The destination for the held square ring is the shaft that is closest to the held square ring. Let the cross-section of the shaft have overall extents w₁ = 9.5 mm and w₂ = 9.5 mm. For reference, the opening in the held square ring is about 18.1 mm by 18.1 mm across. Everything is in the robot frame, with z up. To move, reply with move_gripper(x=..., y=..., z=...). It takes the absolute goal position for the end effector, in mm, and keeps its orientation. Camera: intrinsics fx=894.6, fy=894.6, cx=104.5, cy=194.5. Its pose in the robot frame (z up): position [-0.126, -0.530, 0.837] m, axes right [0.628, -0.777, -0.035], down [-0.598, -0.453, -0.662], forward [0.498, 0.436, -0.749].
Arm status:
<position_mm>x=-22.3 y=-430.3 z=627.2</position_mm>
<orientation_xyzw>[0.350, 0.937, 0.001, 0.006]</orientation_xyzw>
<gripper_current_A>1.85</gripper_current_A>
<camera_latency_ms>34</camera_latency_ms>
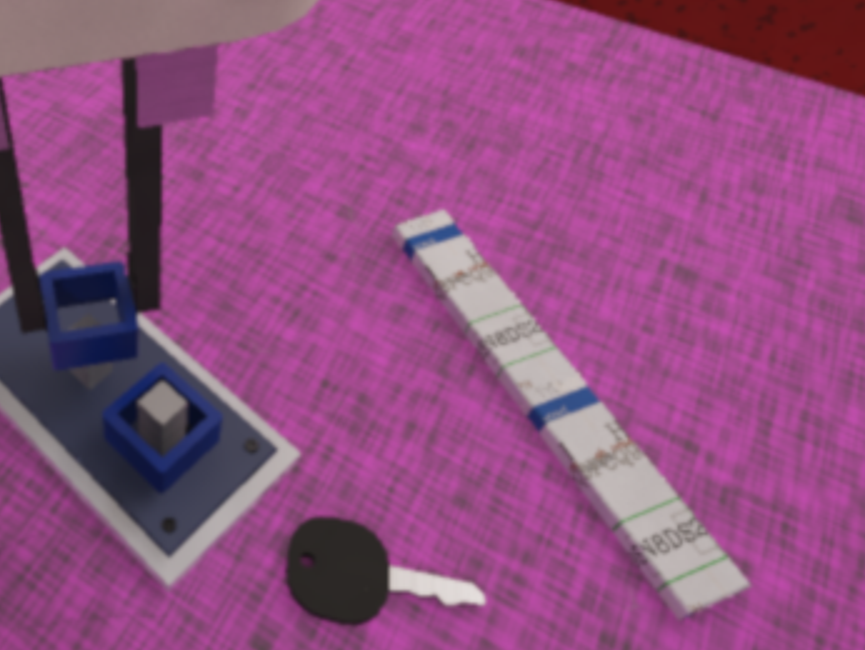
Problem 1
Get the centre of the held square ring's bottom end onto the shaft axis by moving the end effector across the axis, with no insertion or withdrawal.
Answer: move_gripper(x=-23.1, y=-430.1, z=627.2)
